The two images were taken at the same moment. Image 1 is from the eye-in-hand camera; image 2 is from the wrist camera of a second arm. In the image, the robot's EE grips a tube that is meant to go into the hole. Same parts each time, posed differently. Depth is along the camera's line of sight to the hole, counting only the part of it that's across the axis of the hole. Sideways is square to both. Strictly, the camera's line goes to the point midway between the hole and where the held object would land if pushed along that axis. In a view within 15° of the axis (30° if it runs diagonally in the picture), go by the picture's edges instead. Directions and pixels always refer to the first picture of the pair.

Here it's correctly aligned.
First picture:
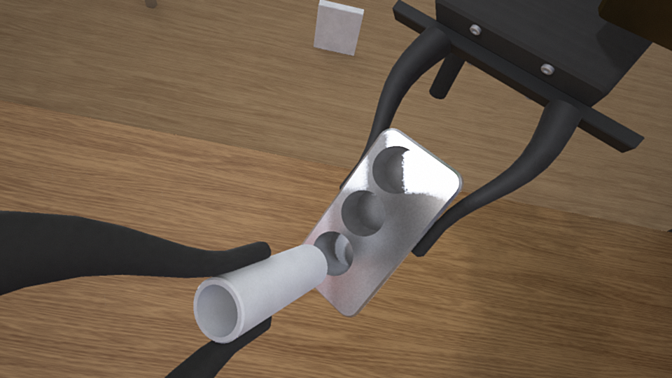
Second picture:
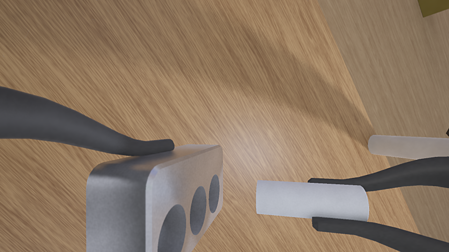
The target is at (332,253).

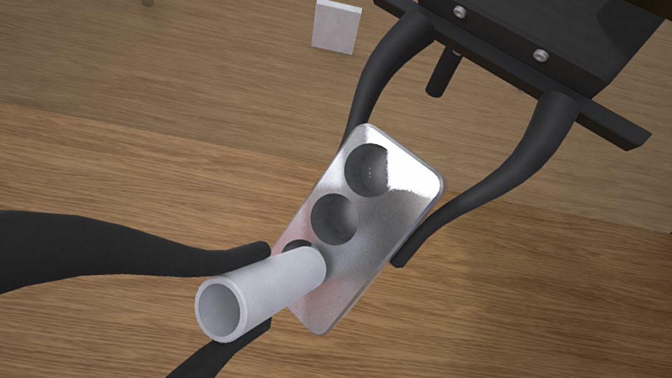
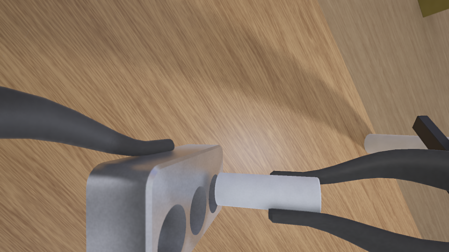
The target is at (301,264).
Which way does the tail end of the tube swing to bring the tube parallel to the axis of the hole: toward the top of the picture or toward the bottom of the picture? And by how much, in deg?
1 degree down

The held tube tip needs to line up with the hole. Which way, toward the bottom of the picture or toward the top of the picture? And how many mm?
2.3 mm up

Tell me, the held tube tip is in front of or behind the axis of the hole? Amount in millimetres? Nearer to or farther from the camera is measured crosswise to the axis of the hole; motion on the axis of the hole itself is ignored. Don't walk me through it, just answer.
4.2 mm in front

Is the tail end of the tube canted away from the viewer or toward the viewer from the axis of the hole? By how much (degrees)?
2 degrees toward

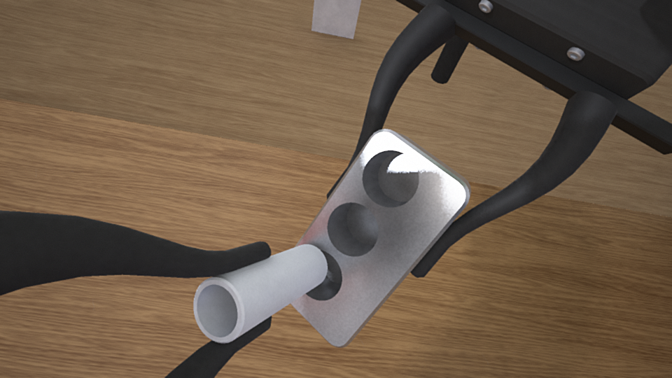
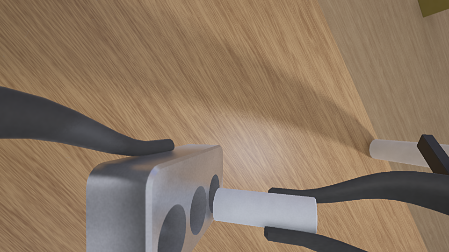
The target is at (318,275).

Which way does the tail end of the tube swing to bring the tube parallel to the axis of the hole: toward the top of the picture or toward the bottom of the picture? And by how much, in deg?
2 degrees down

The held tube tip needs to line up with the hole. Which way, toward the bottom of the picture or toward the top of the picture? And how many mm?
5.5 mm down

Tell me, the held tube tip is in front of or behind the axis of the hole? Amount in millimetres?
0.5 mm behind

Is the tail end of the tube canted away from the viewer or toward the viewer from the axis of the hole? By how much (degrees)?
2 degrees toward

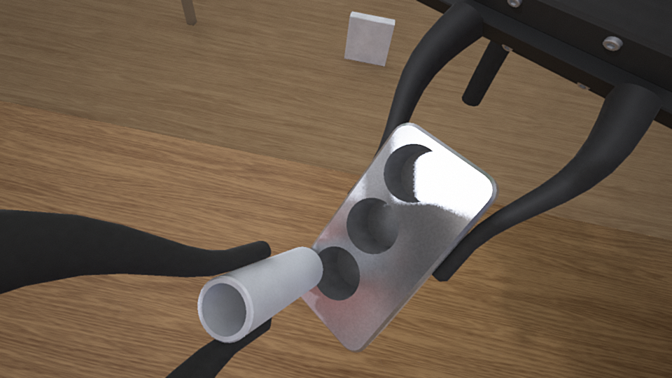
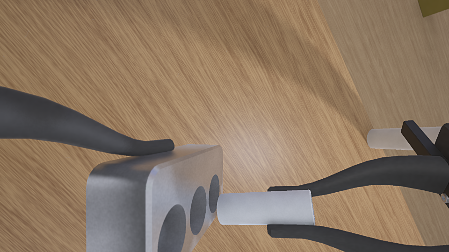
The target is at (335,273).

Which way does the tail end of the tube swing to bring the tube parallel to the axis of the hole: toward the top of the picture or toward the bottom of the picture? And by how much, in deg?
4 degrees up

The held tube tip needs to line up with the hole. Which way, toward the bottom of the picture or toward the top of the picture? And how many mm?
6.5 mm down

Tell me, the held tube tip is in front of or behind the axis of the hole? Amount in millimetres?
12.2 mm behind

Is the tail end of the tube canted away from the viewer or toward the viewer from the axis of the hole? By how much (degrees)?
9 degrees toward

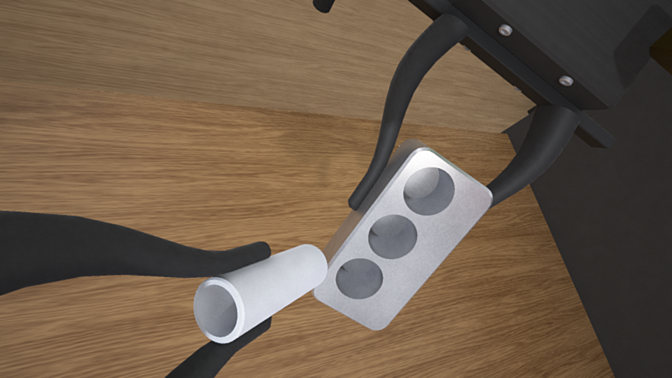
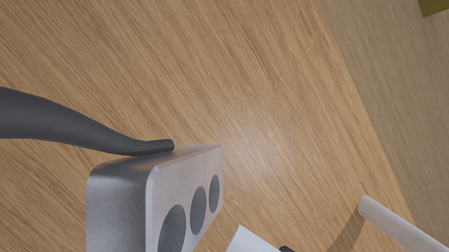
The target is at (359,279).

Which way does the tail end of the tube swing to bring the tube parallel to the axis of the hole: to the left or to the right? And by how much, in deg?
24 degrees right

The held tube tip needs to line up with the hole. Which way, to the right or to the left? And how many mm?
22.0 mm right

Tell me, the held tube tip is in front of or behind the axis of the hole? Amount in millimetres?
13.2 mm in front

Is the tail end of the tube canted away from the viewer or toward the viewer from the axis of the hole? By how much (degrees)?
17 degrees toward

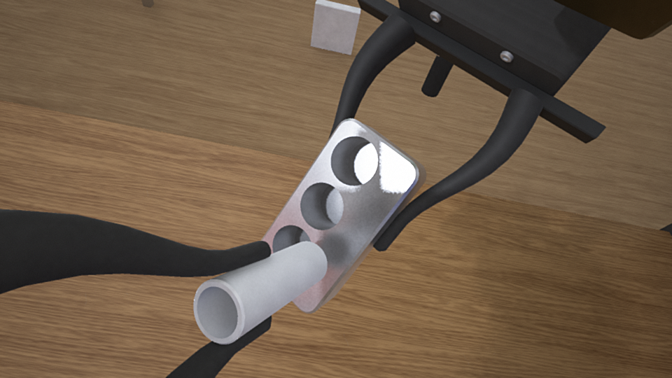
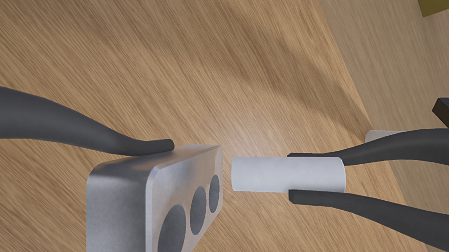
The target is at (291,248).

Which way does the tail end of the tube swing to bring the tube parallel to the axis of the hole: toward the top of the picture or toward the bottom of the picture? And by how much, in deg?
2 degrees up

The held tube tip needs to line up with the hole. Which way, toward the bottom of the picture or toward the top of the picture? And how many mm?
8.4 mm up

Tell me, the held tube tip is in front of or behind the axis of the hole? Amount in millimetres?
13.3 mm in front
